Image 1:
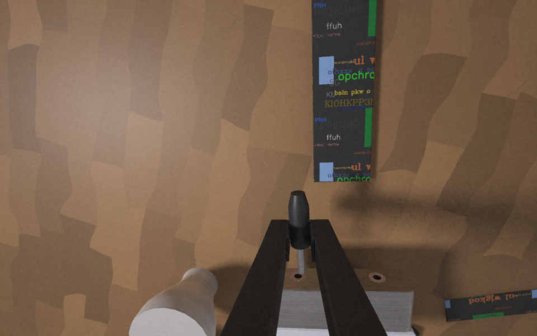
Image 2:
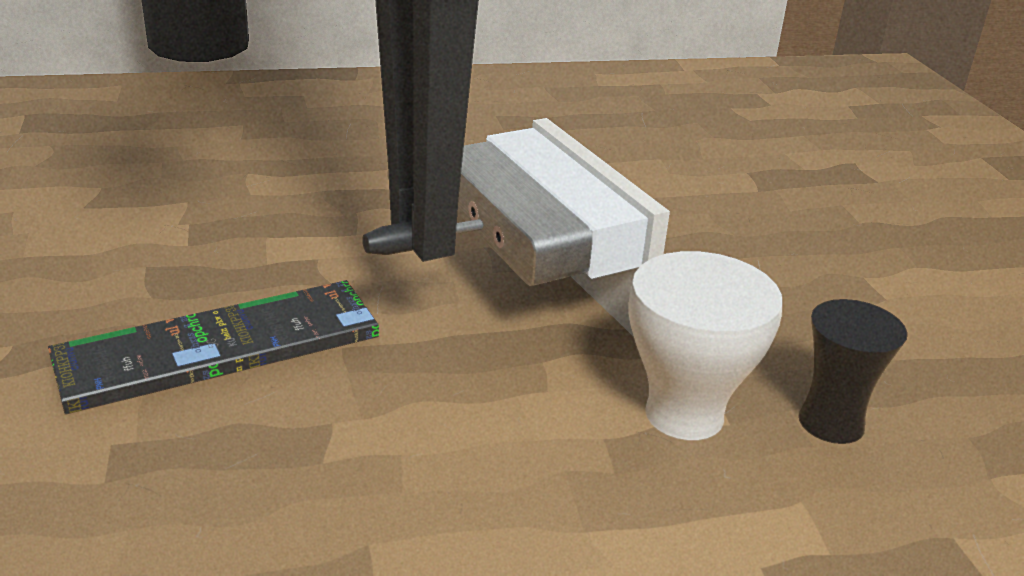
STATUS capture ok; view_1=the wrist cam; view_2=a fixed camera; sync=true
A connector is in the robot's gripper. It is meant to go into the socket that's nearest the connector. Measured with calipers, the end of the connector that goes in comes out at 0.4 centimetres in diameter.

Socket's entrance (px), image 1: [298, 276]
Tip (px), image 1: [302, 272]
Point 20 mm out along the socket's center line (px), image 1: [297, 244]
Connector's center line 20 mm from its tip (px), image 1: [300, 240]
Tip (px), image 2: [481, 224]
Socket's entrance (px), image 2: [498, 236]
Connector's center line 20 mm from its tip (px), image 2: [433, 232]
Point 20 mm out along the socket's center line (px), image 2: [451, 247]
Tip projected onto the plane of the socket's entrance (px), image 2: [496, 221]
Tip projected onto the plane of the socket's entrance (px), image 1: [302, 282]
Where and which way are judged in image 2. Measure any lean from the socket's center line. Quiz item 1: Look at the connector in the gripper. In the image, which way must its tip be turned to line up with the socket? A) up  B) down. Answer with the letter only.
A
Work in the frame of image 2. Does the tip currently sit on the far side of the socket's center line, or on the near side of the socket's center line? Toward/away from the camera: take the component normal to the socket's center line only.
Near side
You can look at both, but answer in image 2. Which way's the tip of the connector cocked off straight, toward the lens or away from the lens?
Away
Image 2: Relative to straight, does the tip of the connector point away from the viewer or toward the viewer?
away
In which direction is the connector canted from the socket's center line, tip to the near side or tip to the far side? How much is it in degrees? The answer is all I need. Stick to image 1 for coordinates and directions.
3 degrees to the far side
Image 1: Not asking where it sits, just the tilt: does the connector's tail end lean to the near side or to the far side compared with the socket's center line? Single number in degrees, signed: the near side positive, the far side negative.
3
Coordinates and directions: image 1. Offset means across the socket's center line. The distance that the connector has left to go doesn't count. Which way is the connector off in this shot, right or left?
It's off to the right.
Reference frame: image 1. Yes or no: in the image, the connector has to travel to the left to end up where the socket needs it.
Yes
